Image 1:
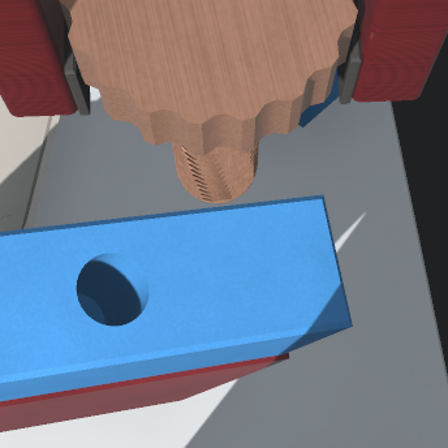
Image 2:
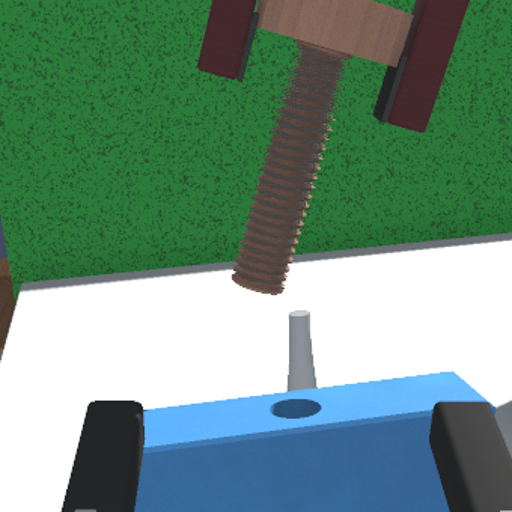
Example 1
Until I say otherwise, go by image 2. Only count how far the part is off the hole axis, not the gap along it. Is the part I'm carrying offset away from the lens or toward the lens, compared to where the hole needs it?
It's offset toward the lens.
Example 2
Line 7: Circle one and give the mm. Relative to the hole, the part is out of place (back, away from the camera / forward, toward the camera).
Forward, toward the camera, 15.7 mm
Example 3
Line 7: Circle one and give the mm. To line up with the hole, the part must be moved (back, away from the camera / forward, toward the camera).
Back, away from the camera, 15.7 mm
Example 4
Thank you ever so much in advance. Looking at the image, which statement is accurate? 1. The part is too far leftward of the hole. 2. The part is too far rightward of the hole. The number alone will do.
1
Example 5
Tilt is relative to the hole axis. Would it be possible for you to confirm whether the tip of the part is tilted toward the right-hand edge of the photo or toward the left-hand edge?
It is tilted toward the left-hand edge.
